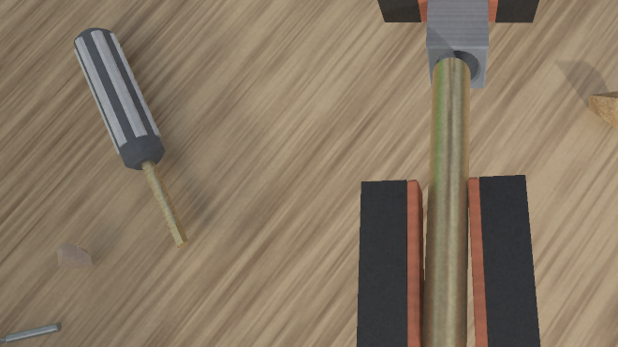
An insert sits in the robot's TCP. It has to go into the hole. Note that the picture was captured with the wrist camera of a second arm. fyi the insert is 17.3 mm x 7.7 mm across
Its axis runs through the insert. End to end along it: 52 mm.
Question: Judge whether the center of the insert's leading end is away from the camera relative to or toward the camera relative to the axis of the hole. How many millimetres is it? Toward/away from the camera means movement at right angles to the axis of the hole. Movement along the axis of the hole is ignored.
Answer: Toward, 7 mm
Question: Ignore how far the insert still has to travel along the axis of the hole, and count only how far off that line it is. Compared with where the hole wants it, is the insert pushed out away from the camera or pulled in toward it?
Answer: Pulled in
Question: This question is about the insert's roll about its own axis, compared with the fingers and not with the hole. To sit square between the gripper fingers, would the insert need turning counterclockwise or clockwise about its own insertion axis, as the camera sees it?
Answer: Counterclockwise
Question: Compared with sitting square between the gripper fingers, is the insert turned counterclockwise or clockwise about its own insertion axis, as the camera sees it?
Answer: Clockwise
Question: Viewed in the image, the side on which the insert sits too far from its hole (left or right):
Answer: Left
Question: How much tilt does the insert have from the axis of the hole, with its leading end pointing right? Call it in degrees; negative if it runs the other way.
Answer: 0
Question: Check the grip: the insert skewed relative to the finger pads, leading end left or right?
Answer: Right
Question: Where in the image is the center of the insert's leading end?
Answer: (451, 75)
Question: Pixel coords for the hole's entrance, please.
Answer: (457, 70)
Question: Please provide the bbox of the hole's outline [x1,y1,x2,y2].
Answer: [436, 52, 478, 85]
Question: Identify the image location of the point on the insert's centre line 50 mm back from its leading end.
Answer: (444, 343)
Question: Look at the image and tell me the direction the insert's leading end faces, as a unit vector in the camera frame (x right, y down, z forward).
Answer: [0.03, -0.92, 0.38]
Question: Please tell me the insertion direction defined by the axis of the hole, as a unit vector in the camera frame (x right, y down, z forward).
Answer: [0.02, -0.93, 0.36]
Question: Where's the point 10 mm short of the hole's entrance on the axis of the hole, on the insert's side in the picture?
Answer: (456, 113)
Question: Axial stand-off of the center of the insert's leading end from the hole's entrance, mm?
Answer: 4 mm
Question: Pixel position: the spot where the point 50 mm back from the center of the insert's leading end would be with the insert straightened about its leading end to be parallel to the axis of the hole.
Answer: (446, 342)
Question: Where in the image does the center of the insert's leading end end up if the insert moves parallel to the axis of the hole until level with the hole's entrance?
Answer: (451, 55)
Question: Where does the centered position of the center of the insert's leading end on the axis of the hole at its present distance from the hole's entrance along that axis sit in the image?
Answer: (457, 89)
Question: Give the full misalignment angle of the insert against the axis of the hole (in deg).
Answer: 1°
